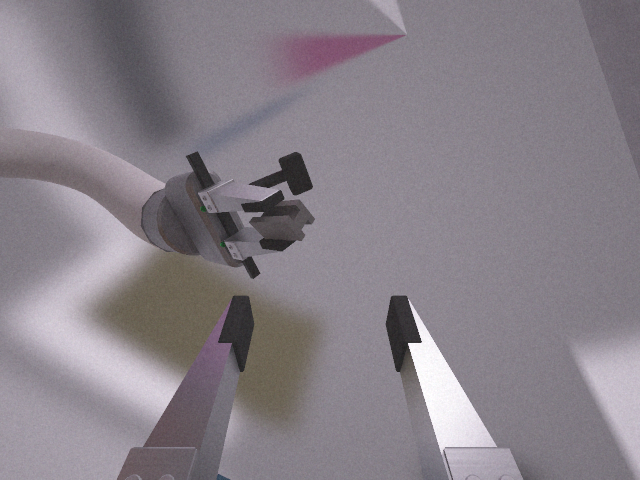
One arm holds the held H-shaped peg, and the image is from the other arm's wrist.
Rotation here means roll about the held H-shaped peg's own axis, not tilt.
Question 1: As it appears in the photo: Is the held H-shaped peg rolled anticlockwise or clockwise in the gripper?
anticlockwise
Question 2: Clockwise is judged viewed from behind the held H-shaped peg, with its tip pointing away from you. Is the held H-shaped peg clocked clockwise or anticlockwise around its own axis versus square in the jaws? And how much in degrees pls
20° clockwise
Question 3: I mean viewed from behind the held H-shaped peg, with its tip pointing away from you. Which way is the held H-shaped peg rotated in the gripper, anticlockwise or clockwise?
clockwise
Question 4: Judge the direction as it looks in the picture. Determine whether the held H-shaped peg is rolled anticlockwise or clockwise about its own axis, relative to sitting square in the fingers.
anticlockwise
